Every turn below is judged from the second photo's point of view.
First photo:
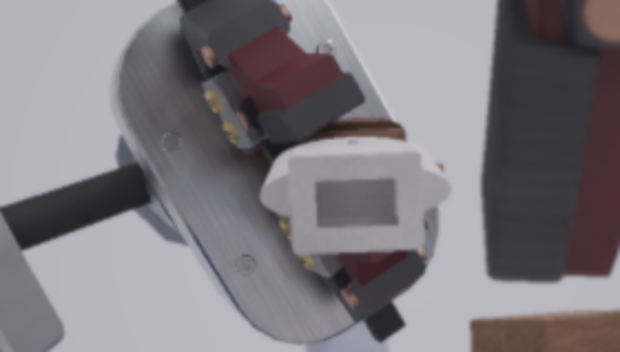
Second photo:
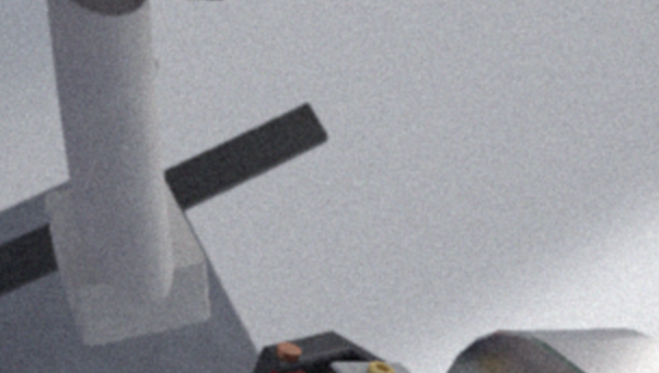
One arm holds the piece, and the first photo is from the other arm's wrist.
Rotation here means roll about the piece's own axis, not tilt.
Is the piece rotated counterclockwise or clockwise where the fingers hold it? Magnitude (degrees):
Counterclockwise, 27 degrees
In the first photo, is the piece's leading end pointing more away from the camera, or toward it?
Toward
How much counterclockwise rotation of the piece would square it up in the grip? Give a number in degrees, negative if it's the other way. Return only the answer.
-27
